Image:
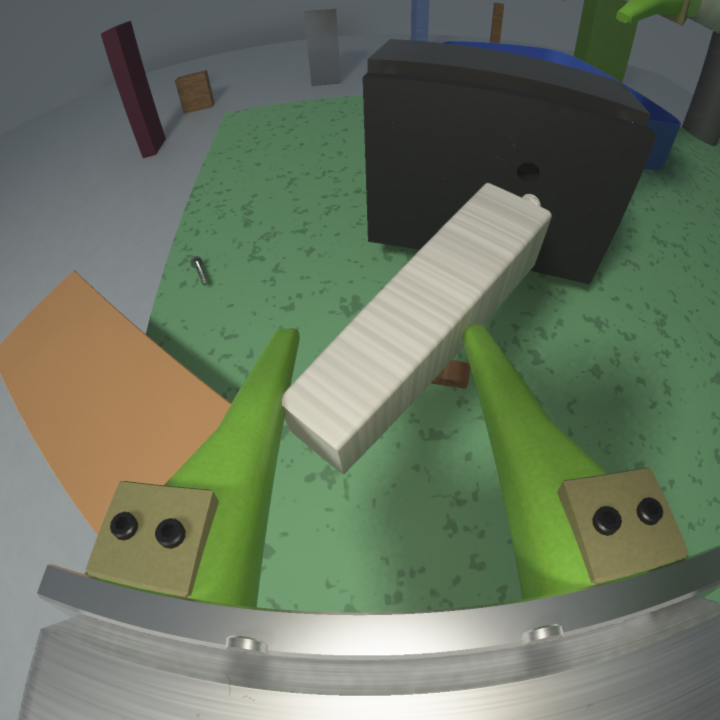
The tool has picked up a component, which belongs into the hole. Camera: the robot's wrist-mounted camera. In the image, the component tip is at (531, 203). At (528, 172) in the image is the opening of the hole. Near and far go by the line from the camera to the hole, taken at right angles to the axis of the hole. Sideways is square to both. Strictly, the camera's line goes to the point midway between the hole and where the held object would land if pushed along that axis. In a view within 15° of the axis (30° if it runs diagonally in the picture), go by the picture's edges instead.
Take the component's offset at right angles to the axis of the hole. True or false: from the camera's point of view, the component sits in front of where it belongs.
False
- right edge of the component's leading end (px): (540, 204)
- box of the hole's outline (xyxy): [517, 162, 539, 181]
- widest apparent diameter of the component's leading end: 21 px
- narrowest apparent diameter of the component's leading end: 16 px
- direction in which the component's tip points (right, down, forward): [0.63, -0.65, 0.42]
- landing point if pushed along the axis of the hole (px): (527, 174)
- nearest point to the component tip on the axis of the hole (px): (531, 201)
